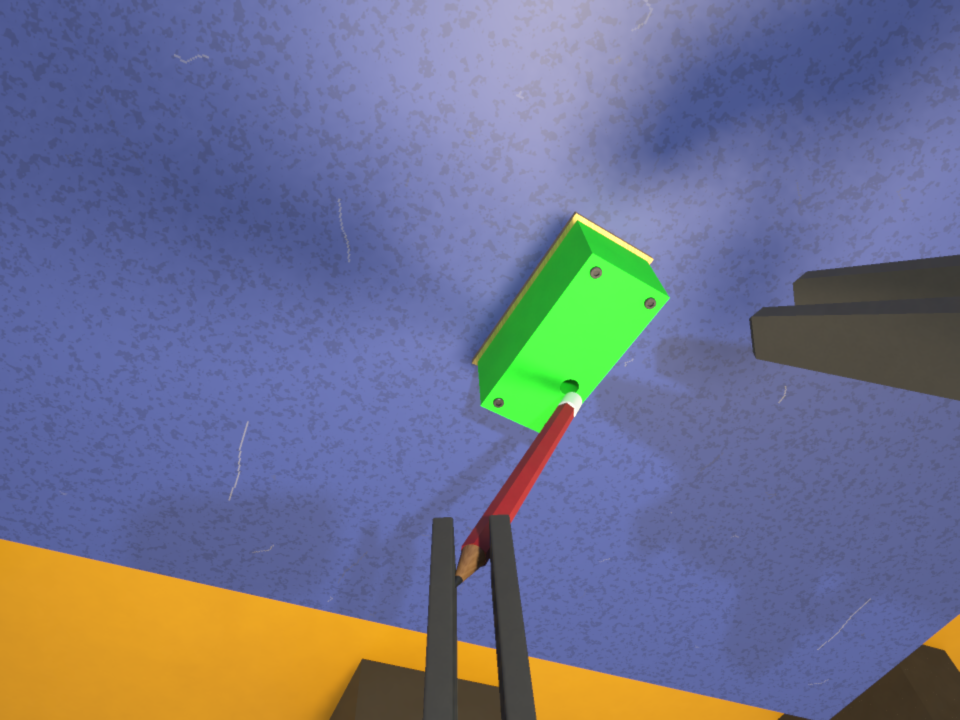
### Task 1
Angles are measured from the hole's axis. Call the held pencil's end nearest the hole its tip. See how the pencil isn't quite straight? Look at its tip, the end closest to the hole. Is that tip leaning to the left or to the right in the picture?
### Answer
Right
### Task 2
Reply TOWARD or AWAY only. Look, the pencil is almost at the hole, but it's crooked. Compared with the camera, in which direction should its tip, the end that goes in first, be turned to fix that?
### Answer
TOWARD
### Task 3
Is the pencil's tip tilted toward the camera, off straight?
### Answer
No.
